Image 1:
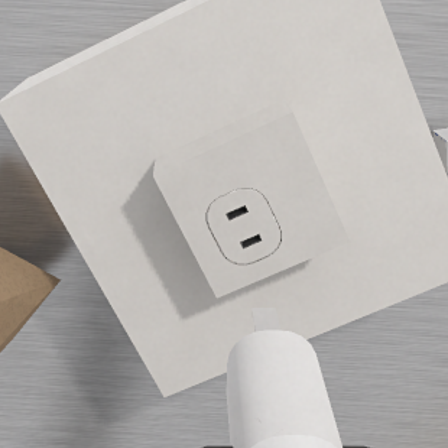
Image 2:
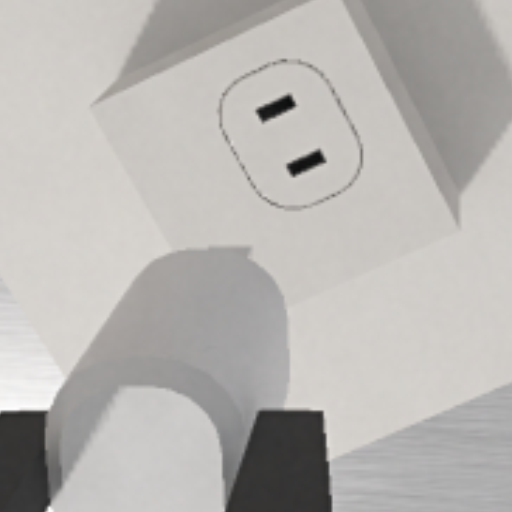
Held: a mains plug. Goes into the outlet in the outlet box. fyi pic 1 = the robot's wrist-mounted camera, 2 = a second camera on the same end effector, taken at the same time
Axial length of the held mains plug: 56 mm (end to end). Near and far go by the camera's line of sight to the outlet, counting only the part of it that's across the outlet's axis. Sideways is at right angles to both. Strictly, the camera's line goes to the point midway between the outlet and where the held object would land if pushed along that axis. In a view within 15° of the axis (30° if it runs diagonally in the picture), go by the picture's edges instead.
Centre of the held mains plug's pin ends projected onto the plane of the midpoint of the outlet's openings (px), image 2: (295, 143)
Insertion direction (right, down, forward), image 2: [0.00, -0.29, 0.96]
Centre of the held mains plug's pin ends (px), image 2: (233, 291)
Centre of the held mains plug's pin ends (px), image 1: (262, 330)
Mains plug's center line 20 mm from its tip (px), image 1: (271, 378)
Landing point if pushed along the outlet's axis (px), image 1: (241, 223)
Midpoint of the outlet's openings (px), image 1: (244, 227)
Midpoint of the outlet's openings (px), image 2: (291, 135)
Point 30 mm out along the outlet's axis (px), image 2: (269, 185)
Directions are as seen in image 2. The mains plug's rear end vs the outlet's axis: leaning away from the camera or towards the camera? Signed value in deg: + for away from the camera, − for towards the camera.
-2.3
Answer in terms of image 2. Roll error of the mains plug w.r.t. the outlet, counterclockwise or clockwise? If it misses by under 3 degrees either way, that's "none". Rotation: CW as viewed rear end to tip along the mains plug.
Clockwise
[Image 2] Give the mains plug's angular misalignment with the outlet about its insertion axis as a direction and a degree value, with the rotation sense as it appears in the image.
clockwise 25.6 deg
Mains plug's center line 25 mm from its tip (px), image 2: (200, 363)
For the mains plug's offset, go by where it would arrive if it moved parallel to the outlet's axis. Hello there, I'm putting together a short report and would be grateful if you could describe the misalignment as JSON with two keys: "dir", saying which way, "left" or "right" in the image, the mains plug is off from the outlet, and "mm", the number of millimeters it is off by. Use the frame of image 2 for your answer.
{"dir": "right", "mm": 1}
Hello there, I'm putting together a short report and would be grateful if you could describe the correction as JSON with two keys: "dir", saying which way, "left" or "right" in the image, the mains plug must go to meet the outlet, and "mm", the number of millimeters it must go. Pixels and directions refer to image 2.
{"dir": "left", "mm": 1}
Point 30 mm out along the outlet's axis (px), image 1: (251, 263)
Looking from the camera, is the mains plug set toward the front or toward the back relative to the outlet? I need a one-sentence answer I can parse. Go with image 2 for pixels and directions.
It is set toward the back.
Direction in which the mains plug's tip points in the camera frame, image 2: [0.00, -0.25, 0.97]
